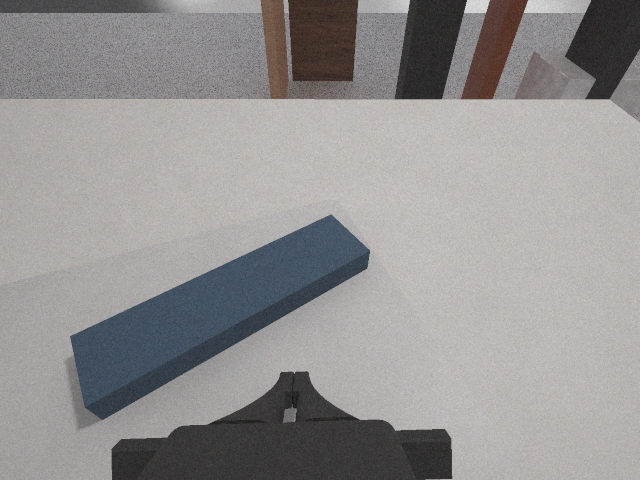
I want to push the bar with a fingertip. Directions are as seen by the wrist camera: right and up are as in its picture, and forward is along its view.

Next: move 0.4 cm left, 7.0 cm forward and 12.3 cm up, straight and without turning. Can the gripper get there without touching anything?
Yes.

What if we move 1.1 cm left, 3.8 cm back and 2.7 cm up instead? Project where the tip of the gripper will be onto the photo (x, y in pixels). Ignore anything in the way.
[253, 346]

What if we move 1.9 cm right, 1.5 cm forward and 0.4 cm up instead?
[334, 359]
